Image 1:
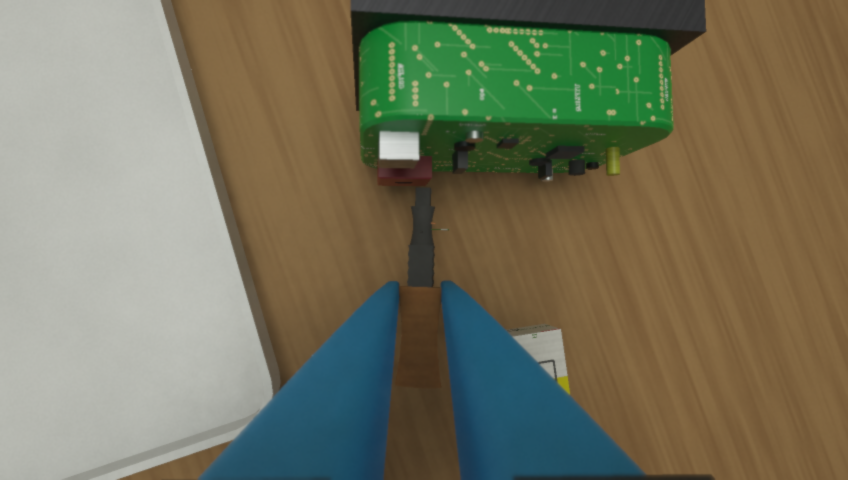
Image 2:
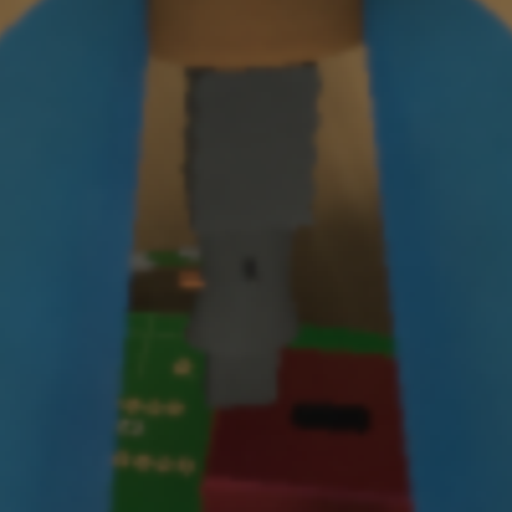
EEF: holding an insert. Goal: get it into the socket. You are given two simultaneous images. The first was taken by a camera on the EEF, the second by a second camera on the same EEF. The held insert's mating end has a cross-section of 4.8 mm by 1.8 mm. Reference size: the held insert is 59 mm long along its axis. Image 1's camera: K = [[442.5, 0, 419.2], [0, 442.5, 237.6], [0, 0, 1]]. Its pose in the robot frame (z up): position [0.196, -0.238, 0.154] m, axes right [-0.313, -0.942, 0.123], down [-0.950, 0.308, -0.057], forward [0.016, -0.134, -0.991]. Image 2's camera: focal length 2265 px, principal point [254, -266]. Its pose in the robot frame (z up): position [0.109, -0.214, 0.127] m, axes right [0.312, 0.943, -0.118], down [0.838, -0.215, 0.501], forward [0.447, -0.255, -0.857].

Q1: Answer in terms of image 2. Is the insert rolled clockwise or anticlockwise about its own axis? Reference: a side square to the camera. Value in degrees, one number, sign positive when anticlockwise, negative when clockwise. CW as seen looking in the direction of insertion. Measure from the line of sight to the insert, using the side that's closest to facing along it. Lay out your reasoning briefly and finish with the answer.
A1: Across its tip, its midline runs from [203, 397] to [275, 392]
Square to the camera, that would run from [203, 393] to [275, 396]
So it's rolled about 9° anticlockwise
Final answer: 9

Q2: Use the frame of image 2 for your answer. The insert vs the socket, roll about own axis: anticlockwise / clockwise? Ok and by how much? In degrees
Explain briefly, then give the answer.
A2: Across its tip, its midline runs from [203, 397] to [275, 392]
Matched to the socket, that would run from [203, 391] to [275, 399]
So it's rolled about 14° anticlockwise
Final answer: Anticlockwise, 14 degrees

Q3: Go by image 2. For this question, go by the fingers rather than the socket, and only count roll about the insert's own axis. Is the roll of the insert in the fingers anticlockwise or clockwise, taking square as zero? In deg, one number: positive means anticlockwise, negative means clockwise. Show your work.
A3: Across its tip, its midline runs from [203, 397] to [275, 392]
Square in the fingers, that would run from [203, 394] to [275, 395]
So it's rolled about 7° anticlockwise
Final answer: 7

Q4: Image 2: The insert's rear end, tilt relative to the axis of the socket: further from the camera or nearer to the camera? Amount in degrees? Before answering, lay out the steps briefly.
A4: If it were straight, the insert would be seen about 43° from end-on
It's seen about 42° from end-on
Its rear end leans 43 - 42 = 1° nearer to the camera, so its tip points further from the camera
Final answer: Nearer, 1 degree

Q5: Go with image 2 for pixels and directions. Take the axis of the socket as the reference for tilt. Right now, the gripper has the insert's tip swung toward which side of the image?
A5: Left

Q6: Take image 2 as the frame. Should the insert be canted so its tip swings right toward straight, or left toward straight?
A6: Right
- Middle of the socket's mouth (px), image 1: [403, 182]
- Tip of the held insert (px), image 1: [423, 187]
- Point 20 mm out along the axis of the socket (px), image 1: [404, 247]
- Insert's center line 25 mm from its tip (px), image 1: [421, 269]
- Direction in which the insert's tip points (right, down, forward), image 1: [0.03, -1.00, 0.08]
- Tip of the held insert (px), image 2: [239, 395]
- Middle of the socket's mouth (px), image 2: [331, 417]
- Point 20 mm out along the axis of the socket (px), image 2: [333, 187]
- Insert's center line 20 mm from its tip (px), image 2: [248, 168]
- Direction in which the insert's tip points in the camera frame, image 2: [-0.03, 0.85, 0.52]
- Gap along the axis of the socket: 1.6 mm
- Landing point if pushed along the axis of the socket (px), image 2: [239, 412]
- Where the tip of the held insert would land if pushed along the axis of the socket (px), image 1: [423, 182]

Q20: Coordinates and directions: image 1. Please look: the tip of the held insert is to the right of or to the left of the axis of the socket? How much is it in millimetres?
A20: Right, 6.1 mm

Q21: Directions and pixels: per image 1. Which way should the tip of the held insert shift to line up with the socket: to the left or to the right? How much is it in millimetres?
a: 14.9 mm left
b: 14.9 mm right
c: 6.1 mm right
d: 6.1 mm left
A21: d

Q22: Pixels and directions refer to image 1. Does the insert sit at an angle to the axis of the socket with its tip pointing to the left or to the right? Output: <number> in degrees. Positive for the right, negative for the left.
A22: 2

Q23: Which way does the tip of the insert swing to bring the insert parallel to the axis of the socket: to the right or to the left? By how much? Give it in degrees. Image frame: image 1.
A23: Left, 2 degrees
